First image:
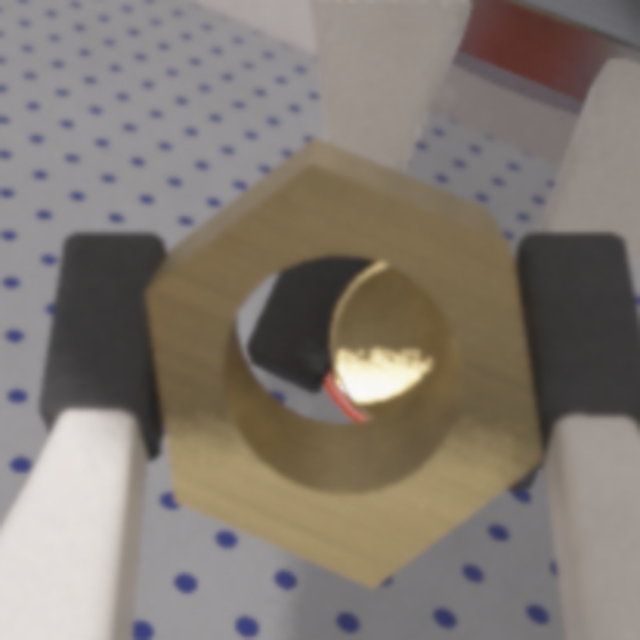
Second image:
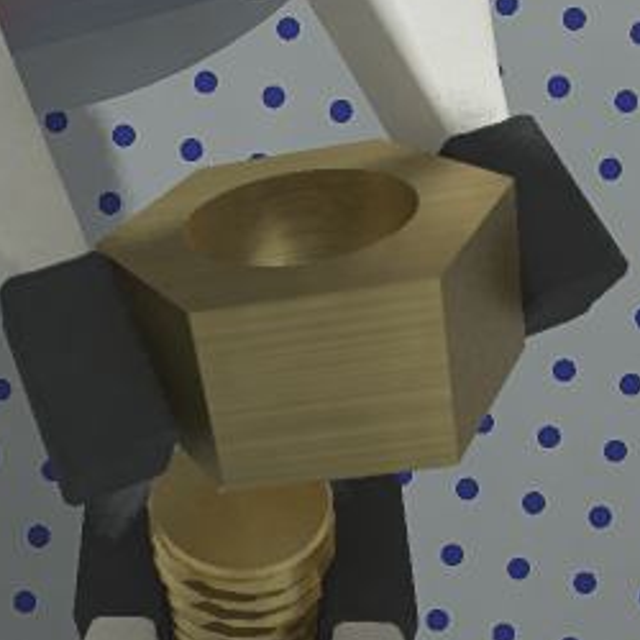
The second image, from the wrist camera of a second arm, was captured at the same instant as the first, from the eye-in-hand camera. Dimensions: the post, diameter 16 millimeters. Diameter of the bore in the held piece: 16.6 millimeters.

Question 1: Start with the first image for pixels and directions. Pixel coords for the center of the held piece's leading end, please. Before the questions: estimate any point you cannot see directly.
[340, 319]

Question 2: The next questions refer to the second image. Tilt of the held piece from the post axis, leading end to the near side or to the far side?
near side

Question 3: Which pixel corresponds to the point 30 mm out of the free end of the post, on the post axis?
[229, 202]

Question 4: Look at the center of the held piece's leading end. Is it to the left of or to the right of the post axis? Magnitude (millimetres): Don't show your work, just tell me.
right, 6.6 mm

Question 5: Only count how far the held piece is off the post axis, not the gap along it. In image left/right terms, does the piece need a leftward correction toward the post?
Yes

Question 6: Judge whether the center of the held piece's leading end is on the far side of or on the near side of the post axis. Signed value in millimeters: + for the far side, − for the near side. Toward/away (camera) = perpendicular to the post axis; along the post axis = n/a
0.9

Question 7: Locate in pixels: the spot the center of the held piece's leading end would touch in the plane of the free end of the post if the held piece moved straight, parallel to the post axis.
[319, 488]

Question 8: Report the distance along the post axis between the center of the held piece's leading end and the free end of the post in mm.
13.1 mm

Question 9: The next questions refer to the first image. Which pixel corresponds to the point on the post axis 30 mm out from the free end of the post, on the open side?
[428, 352]

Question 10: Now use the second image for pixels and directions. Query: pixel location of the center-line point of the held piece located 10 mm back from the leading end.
[305, 258]

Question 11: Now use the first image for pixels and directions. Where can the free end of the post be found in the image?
[416, 344]

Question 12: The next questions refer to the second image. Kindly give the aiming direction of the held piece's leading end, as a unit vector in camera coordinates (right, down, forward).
[0.20, 0.90, 0.38]

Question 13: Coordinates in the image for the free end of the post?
[239, 494]

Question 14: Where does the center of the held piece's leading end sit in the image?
[323, 377]

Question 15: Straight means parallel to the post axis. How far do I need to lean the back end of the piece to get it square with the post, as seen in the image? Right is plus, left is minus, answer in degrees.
8.7°

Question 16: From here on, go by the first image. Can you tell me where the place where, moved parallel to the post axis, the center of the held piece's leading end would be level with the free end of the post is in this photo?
[345, 319]

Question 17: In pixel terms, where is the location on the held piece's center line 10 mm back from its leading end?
[341, 358]

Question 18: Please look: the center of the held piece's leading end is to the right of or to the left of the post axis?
left

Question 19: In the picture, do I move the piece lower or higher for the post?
Move it lower in the picture.

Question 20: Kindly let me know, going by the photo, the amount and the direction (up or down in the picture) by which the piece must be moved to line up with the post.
Down, 2.1 mm
